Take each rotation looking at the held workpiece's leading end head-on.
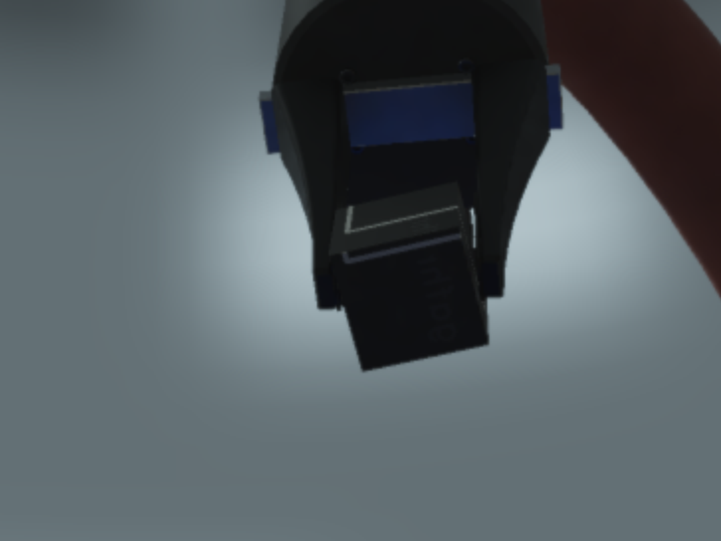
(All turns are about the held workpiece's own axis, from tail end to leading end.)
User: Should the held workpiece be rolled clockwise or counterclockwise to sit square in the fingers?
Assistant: clockwise

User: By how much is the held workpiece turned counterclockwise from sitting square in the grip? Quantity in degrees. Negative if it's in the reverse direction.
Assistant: 9
